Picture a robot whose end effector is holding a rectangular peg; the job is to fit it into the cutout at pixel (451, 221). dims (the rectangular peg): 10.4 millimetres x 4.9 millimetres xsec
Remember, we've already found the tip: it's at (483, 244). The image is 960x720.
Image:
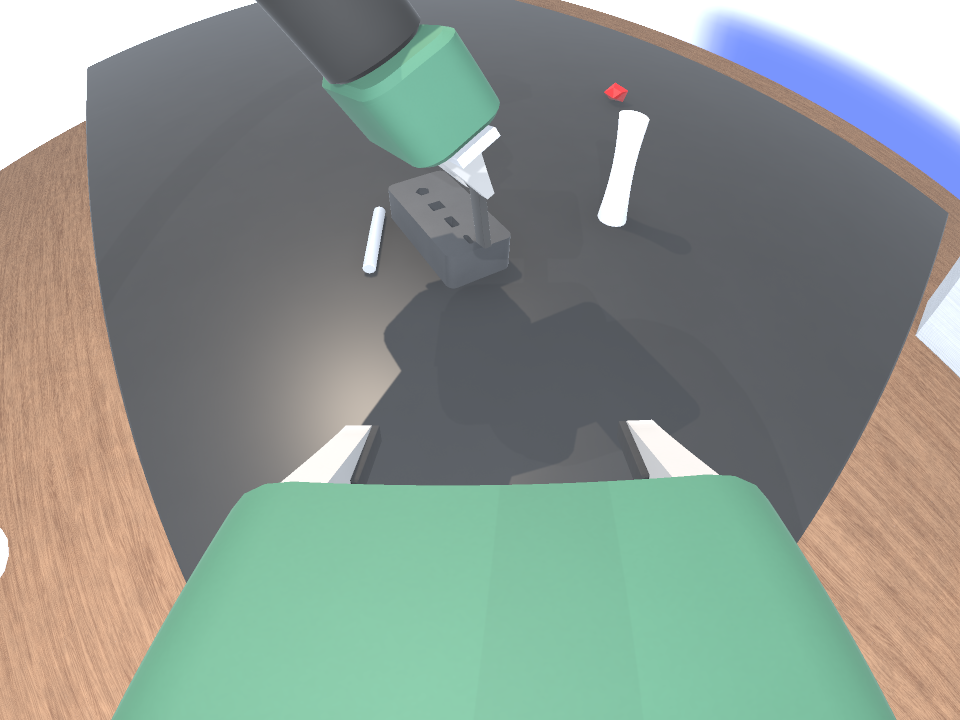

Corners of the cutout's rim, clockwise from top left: (443, 218), (451, 215), (460, 224), (451, 227)
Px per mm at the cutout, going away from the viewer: 0.9
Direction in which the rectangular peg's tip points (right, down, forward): [0.10, 0.71, 0.70]
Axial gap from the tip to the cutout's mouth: 2.3 mm
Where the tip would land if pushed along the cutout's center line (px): (483, 246)
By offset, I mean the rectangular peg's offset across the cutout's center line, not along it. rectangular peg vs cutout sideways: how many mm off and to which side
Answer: 20.4 mm, right
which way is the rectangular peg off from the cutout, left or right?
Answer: right
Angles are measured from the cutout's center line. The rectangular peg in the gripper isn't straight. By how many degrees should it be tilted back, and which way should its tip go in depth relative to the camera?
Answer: 7.6°, tip away from the camera
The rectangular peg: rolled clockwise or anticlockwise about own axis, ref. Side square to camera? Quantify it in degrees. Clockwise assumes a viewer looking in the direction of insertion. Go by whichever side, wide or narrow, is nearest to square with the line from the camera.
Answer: Anticlockwise, 28.7°
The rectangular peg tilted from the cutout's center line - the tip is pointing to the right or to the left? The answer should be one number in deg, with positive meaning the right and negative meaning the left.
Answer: 6.9
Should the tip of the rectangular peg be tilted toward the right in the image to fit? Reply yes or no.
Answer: no
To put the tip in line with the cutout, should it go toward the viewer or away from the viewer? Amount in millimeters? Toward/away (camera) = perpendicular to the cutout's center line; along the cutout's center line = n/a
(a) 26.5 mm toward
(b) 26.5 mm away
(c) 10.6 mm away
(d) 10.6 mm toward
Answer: b
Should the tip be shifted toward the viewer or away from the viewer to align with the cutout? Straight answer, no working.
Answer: Away
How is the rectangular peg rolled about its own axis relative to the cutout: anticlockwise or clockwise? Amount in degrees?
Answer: Anticlockwise, 1.0°
